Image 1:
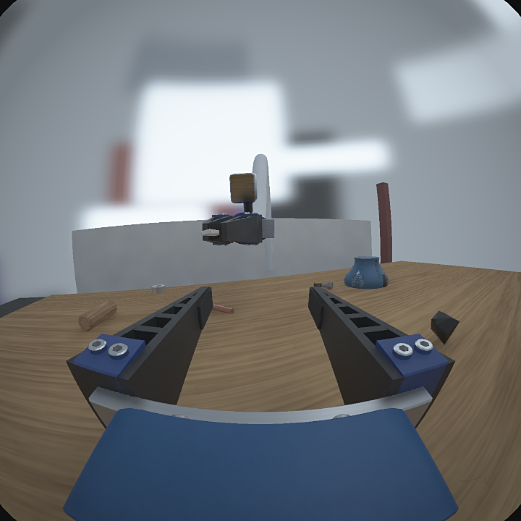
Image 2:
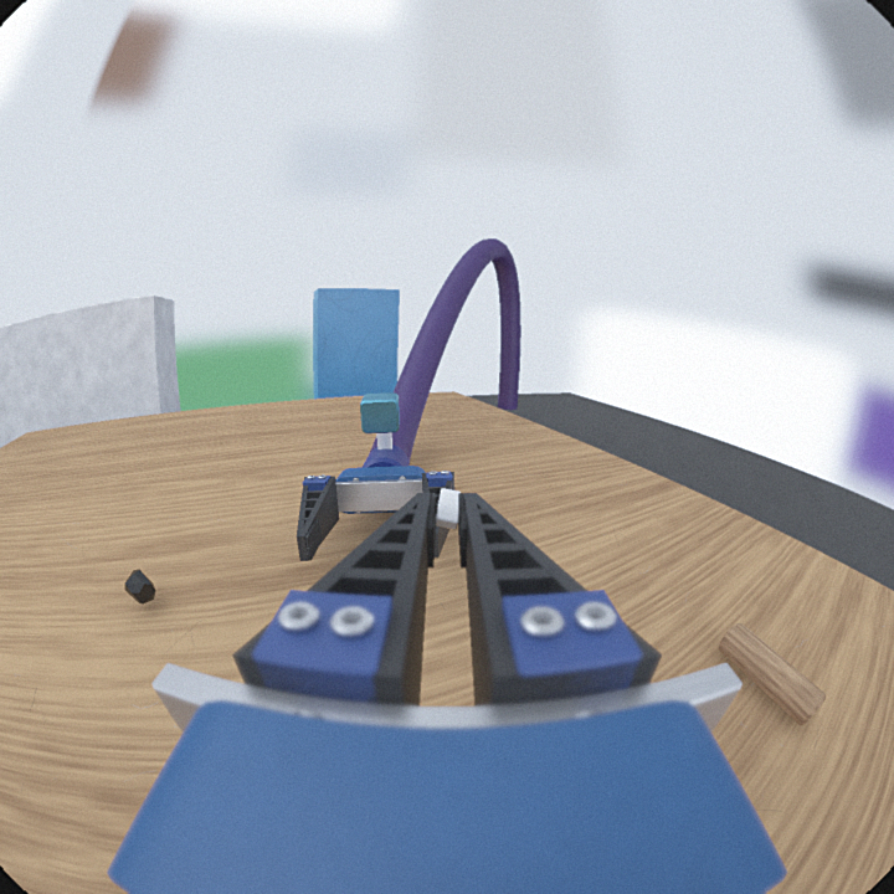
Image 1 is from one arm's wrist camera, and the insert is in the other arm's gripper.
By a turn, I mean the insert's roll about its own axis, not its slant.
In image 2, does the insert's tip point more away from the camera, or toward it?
Away
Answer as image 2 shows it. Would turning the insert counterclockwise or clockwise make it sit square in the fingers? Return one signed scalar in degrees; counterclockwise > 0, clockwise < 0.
11
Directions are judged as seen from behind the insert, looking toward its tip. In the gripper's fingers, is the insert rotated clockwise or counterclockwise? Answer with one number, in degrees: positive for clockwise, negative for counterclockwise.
11
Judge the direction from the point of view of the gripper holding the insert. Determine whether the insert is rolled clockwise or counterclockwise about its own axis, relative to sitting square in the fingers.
Clockwise
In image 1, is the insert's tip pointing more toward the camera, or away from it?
Toward
